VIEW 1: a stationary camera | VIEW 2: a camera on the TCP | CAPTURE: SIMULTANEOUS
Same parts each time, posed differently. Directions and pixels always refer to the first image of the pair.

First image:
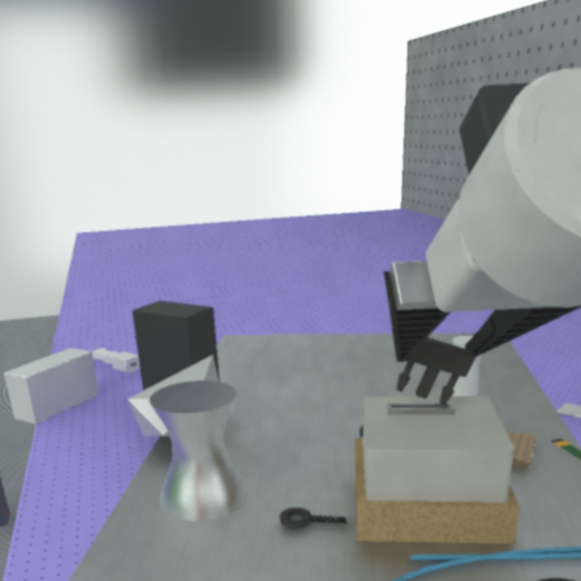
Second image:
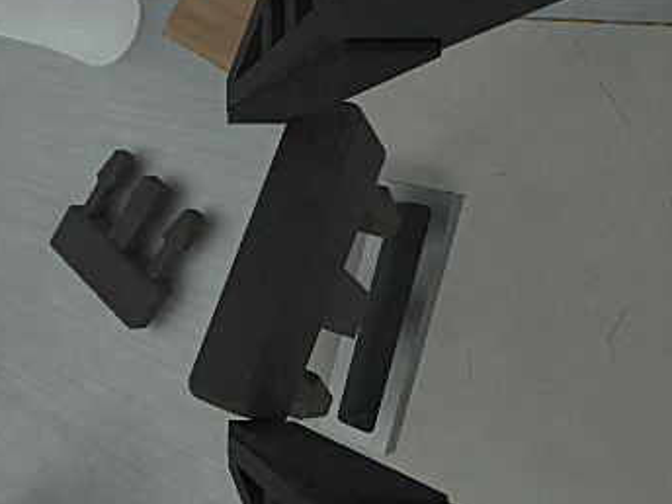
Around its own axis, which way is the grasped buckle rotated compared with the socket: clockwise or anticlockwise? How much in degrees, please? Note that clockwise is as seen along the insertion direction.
0°

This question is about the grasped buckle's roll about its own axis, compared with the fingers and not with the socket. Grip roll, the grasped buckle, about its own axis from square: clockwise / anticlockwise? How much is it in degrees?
16° clockwise

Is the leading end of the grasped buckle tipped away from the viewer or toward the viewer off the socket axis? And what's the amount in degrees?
5° away

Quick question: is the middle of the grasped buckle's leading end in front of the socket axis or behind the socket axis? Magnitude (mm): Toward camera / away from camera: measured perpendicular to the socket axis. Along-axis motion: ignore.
3.0 mm behind

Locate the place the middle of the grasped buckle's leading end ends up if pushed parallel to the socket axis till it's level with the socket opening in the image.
(420, 404)

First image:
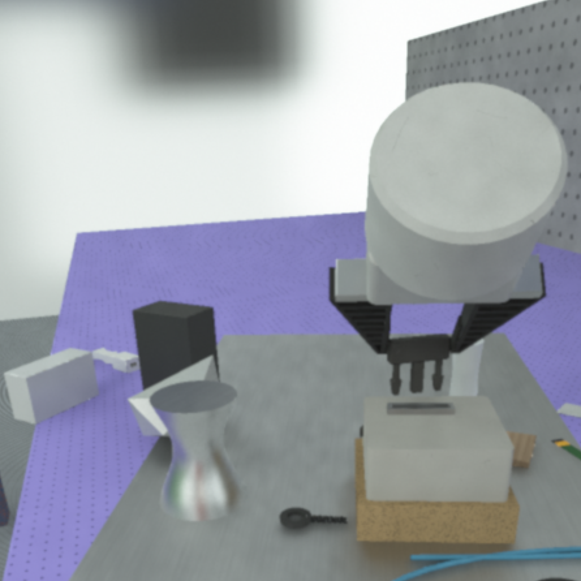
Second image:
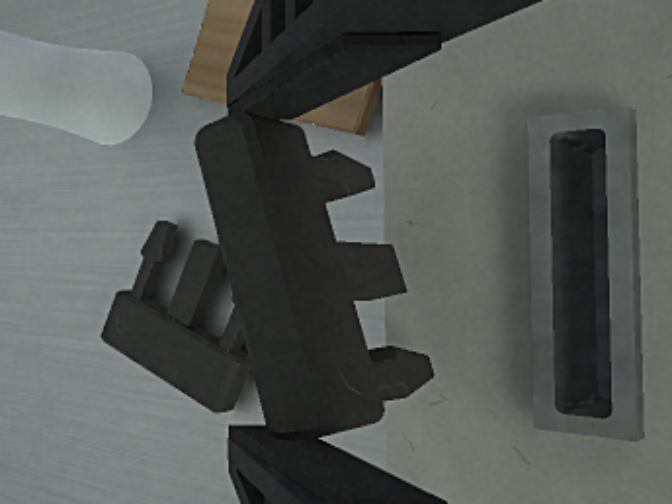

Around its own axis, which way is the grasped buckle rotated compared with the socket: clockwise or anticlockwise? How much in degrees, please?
15° anticlockwise

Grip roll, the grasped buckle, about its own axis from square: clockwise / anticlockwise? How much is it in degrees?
15° anticlockwise

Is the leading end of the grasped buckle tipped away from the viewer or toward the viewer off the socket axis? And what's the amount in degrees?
0°

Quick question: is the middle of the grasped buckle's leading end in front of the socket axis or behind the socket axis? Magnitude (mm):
22.3 mm behind

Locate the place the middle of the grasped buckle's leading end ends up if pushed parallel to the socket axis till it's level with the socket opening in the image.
(416, 392)
